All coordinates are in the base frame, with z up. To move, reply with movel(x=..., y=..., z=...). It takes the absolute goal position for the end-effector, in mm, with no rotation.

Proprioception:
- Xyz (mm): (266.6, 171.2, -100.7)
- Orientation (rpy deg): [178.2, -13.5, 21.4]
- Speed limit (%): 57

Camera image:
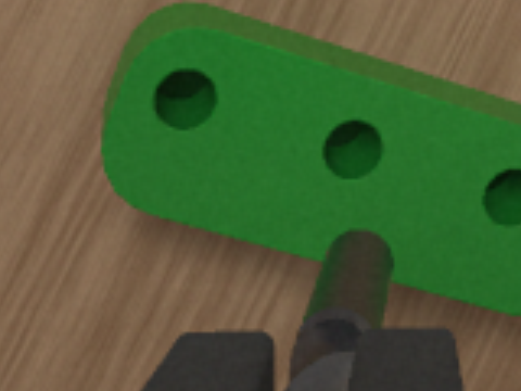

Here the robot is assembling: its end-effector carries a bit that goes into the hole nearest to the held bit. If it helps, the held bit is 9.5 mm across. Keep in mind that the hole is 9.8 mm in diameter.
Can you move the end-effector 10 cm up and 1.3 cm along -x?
movel(x=253.6, y=171.2, z=-0.7)
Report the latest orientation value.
[178.2, -13.5, 21.4]
